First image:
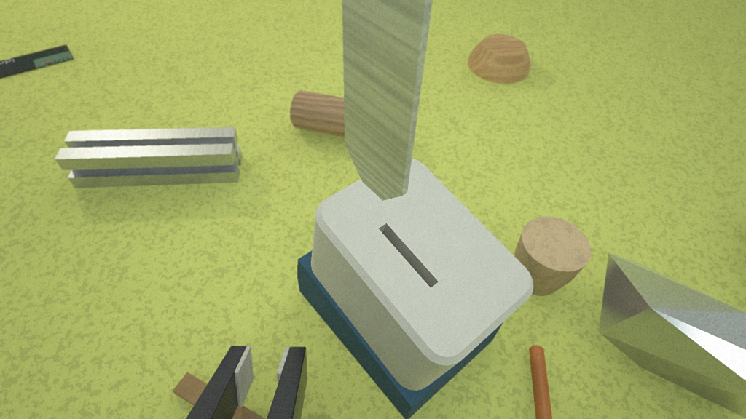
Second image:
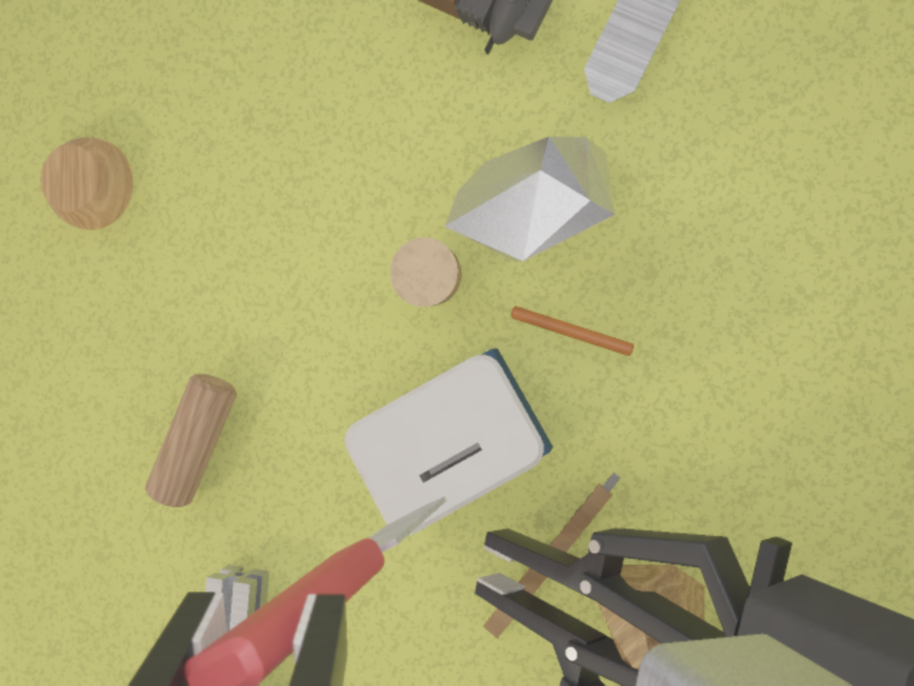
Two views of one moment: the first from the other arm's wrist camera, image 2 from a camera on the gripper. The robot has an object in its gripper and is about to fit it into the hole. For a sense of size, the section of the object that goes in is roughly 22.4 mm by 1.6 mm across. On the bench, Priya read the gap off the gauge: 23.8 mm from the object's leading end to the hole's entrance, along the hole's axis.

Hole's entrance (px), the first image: x=407, y=254
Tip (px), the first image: x=373, y=190
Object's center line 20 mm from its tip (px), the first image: x=376, y=128
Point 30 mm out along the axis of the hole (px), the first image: x=434, y=199
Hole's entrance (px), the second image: x=450, y=462
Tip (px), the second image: x=421, y=508
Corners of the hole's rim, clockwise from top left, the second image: x=418, y=475, x=478, y=441, x=482, y=450, x=423, y=483
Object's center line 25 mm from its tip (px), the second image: x=399, y=526
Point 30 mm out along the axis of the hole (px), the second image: x=445, y=469
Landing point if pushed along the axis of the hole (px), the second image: x=427, y=499
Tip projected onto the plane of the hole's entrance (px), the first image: x=361, y=234
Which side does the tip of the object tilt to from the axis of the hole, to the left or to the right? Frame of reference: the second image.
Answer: Right
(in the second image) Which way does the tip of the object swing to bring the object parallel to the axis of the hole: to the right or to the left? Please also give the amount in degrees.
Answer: Left, 10°
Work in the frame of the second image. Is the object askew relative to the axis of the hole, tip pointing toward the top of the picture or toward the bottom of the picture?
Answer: Up
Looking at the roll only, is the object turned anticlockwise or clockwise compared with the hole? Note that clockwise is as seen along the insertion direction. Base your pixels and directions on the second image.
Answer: Clockwise
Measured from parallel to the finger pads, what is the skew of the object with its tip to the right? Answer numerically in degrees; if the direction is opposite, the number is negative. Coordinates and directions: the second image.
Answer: 12
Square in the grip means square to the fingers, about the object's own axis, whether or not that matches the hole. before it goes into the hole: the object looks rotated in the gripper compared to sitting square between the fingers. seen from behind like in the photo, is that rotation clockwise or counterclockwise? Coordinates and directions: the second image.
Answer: counterclockwise
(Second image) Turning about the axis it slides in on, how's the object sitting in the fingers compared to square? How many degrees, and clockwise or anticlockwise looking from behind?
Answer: 29 degrees anticlockwise
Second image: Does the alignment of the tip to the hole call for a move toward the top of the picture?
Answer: Yes
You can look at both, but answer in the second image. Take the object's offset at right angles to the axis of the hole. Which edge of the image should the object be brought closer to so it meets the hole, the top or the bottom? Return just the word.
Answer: top
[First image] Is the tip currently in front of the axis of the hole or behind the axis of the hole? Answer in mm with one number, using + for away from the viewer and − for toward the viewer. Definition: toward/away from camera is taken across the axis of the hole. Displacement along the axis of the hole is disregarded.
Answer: 0.6
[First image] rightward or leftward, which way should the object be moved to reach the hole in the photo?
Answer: rightward
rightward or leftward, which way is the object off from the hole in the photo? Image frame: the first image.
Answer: leftward
